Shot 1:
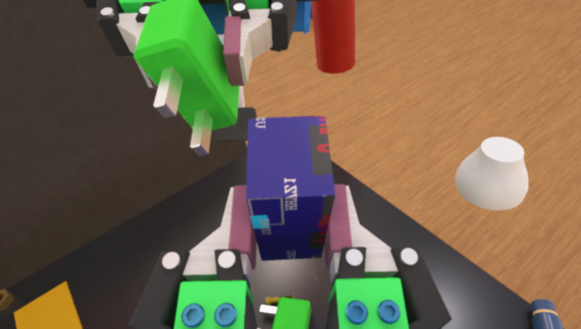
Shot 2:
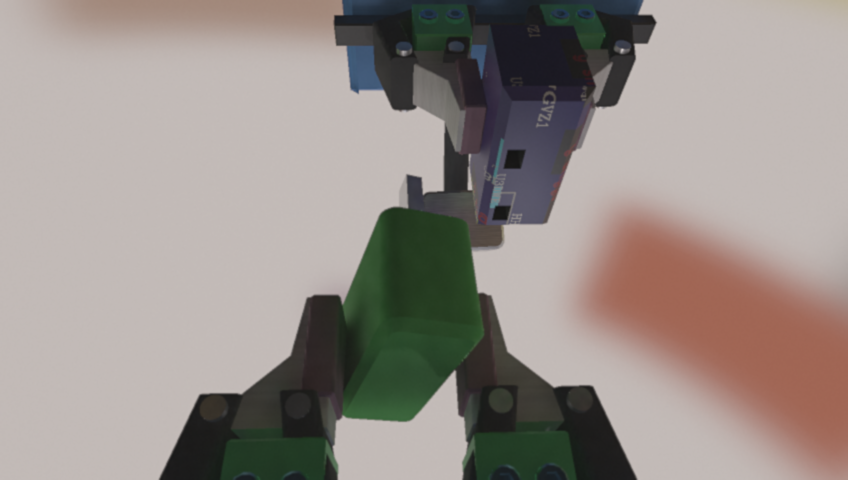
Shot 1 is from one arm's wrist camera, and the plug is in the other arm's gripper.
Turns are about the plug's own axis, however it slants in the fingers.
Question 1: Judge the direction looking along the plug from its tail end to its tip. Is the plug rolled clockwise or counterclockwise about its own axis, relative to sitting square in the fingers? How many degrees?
17° clockwise
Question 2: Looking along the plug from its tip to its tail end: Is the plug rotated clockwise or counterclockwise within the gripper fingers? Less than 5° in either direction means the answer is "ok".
Counterclockwise
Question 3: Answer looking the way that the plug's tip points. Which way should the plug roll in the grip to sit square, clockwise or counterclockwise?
Counterclockwise
